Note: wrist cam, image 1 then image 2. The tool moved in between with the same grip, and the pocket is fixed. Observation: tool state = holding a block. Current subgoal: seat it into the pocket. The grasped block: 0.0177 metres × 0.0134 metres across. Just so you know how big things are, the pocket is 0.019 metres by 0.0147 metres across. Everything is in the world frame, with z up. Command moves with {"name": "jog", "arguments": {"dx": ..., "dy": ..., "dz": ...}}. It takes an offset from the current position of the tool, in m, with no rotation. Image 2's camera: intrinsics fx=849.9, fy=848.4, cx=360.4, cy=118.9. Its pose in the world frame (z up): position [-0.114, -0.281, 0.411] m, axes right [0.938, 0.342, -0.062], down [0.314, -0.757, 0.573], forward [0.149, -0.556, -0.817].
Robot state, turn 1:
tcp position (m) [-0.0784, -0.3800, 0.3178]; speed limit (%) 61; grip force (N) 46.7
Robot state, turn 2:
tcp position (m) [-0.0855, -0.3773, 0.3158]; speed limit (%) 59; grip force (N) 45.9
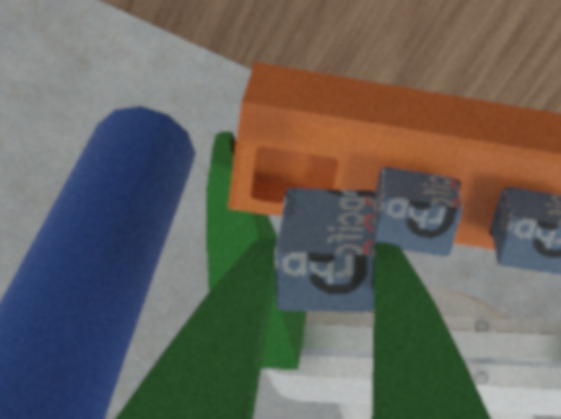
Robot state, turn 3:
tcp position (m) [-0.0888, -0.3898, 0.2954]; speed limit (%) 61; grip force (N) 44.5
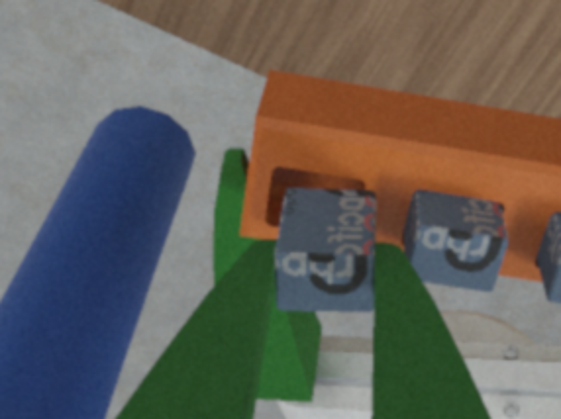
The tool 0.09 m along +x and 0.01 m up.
{"name": "jog", "arguments": {"dx": 0.0900, "dy": 0.0000, "dz": 0.0100}}
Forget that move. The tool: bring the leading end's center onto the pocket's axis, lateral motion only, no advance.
{"name": "jog", "arguments": {"dx": -0.0036, "dy": -0.0001, "dz": 0.0000}}
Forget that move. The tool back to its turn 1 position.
{"name": "jog", "arguments": {"dx": 0.0104, "dy": 0.0098, "dz": 0.0224}}
